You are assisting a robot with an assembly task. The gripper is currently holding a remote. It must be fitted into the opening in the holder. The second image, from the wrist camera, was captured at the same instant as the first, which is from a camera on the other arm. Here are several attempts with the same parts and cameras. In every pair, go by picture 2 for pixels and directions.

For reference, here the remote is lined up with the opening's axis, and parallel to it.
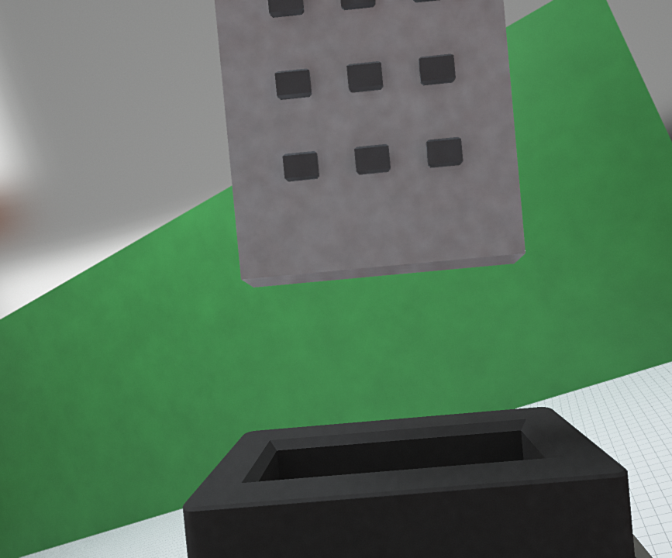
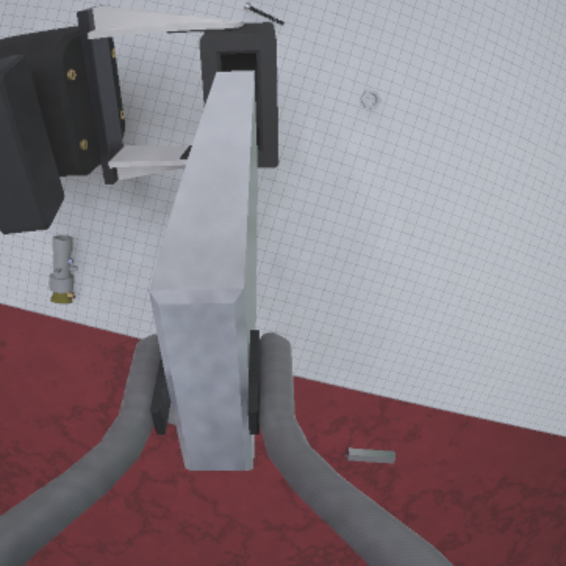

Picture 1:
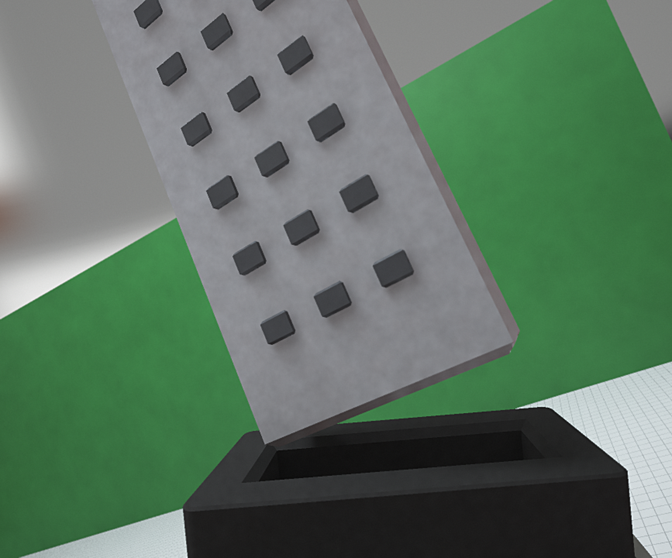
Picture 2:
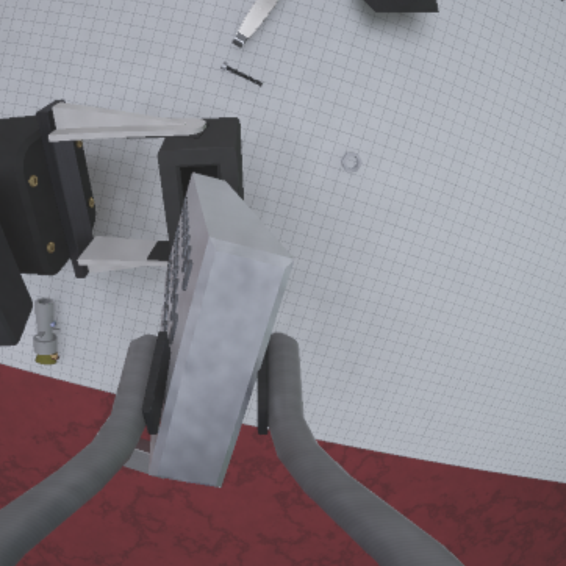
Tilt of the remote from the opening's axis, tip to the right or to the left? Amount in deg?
left, 4 deg

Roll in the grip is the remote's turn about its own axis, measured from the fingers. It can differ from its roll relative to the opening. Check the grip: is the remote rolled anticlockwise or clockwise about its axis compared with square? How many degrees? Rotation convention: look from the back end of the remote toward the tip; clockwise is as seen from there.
clockwise, 18 deg

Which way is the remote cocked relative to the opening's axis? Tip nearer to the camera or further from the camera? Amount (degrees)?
further, 21 deg

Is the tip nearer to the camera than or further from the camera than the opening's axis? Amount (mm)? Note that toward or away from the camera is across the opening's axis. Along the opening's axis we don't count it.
further, 0.7 mm

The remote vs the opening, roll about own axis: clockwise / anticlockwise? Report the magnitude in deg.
clockwise, 19 deg

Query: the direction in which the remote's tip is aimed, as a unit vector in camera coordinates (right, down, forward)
[-0.11, -0.36, 0.92]

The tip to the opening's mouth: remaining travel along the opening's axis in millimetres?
8.9 mm

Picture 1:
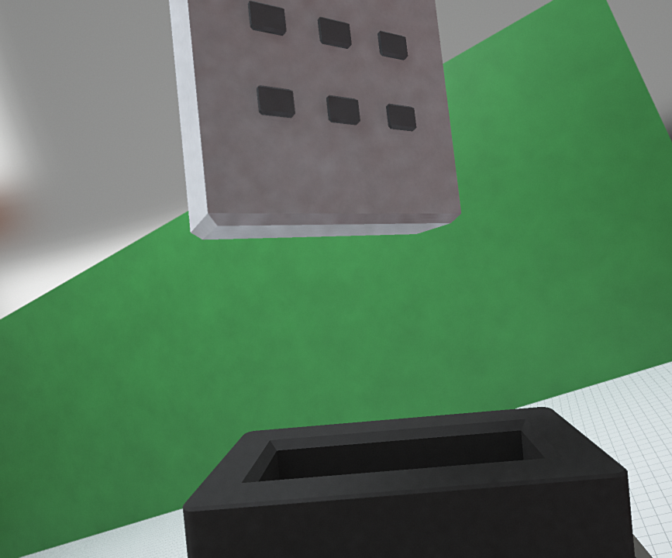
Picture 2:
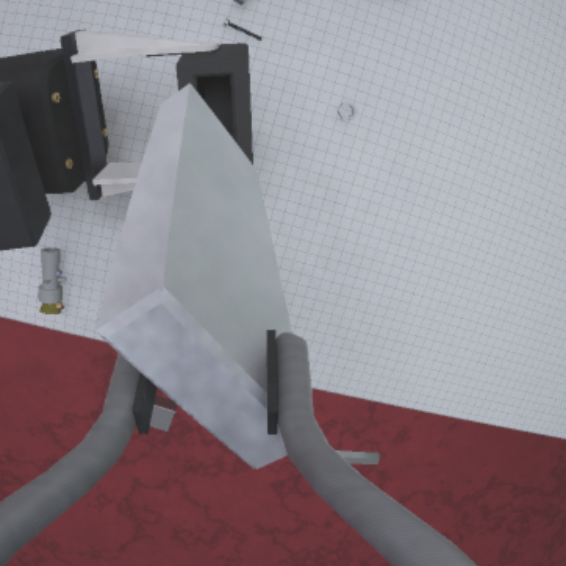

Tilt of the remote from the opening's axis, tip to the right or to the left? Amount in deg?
left, 3 deg

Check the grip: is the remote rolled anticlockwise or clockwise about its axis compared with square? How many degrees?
anticlockwise, 32 deg

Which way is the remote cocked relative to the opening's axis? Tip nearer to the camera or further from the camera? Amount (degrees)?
further, 2 deg

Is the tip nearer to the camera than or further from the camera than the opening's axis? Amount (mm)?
nearer, 6.7 mm

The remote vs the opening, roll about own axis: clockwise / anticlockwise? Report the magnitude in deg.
anticlockwise, 32 deg

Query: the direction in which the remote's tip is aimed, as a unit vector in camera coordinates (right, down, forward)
[-0.06, -0.63, 0.78]

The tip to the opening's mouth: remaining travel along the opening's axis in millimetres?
35.7 mm

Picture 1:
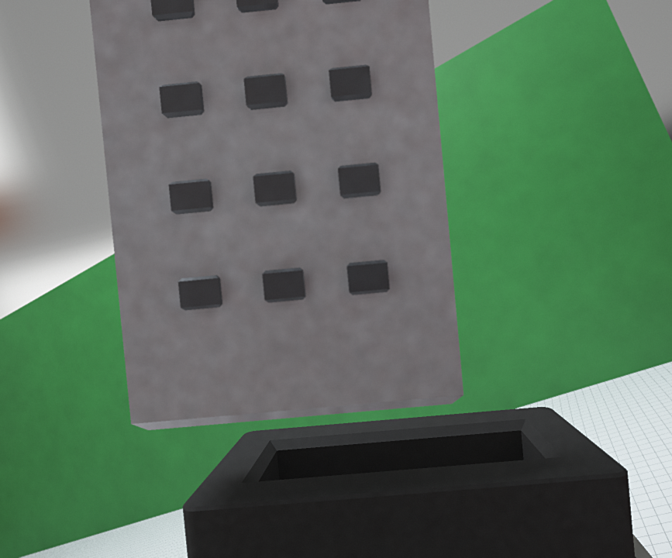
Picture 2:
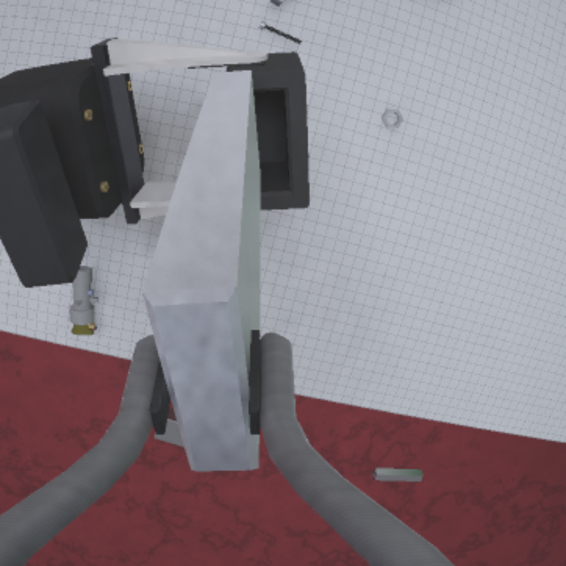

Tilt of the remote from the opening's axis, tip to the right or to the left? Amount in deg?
0 deg

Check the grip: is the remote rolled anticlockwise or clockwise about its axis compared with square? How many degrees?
anticlockwise, 3 deg

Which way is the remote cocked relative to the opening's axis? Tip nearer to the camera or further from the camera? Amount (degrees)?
0 deg

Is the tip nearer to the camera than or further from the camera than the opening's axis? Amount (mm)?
nearer, 11.2 mm

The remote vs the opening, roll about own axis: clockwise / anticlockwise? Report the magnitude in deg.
0 deg

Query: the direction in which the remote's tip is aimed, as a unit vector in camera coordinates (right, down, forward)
[0.03, -0.66, 0.75]

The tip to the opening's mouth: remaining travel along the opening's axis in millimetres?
10.9 mm

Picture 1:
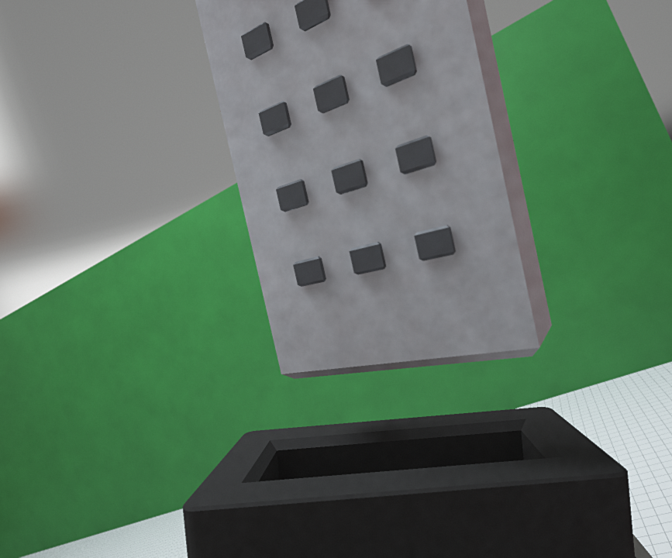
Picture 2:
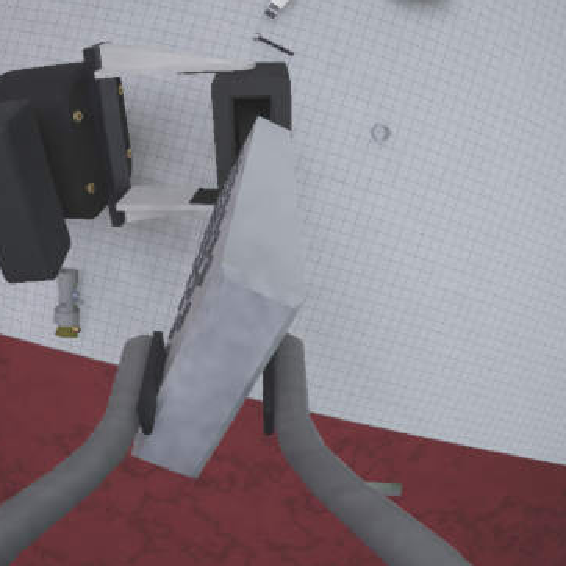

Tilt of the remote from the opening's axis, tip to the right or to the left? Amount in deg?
right, 2 deg

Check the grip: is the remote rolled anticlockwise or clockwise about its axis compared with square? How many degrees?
clockwise, 27 deg

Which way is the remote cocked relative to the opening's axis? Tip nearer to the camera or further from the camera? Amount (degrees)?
further, 7 deg

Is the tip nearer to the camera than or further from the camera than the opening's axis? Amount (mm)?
further, 3.2 mm

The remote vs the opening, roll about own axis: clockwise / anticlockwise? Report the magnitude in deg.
clockwise, 27 deg

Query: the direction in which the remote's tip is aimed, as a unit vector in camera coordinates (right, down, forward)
[0.06, -0.53, 0.84]

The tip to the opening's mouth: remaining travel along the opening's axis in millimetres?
14.2 mm

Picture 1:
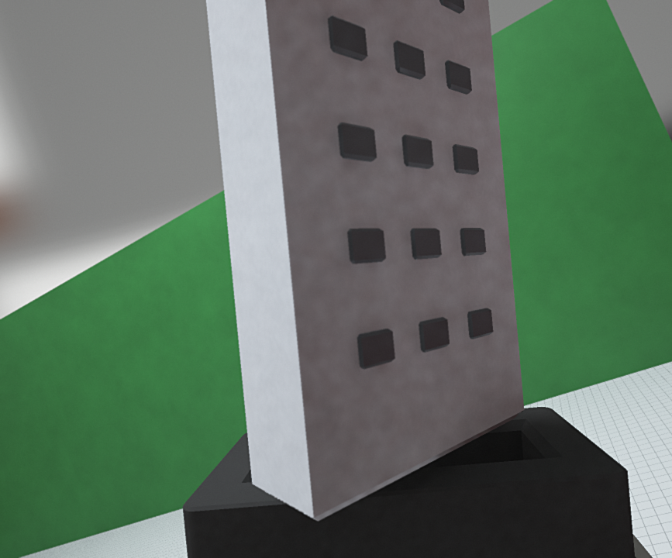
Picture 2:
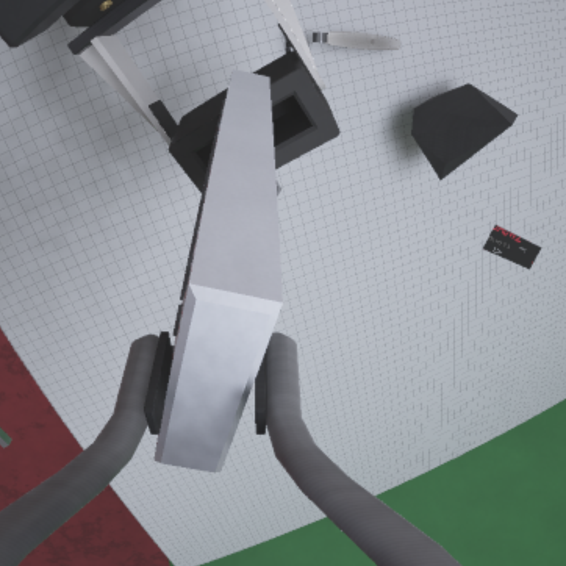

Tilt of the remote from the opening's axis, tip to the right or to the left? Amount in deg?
0 deg

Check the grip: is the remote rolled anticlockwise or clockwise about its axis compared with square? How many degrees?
clockwise, 16 deg

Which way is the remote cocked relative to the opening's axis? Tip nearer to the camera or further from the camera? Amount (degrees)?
0 deg

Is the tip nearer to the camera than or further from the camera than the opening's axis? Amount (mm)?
nearer, 6.2 mm

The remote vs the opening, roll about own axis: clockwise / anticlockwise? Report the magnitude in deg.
anticlockwise, 44 deg

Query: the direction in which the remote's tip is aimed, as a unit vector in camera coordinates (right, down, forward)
[0.03, -0.66, 0.75]

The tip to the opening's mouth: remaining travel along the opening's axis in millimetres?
2.6 mm
